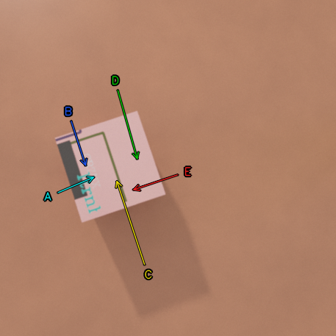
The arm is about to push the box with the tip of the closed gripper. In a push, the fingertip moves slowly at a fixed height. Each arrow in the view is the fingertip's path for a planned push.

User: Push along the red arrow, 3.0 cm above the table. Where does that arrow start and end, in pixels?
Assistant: From (177, 174) to (133, 189)

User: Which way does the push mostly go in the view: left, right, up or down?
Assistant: left

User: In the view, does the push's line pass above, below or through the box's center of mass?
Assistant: Below it

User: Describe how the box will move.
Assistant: It slides, and turns clockwise by about 15° (seen from above).
